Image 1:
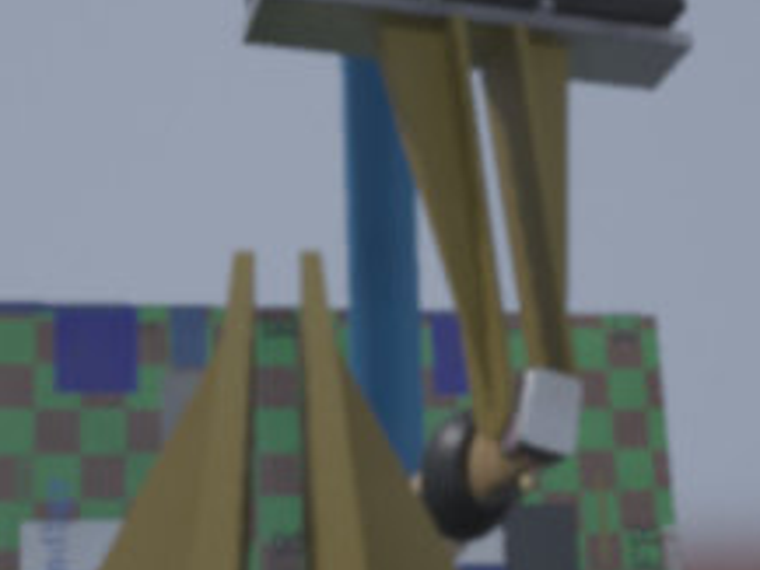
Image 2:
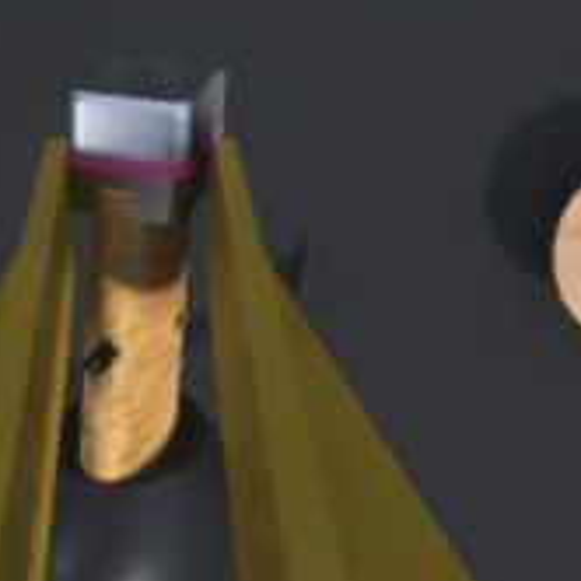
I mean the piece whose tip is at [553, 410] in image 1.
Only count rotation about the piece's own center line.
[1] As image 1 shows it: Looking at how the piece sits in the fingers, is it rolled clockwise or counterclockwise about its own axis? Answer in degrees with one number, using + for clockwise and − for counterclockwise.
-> 16

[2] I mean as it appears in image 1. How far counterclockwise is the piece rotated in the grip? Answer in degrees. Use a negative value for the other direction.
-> -16

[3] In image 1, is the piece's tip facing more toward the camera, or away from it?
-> Toward
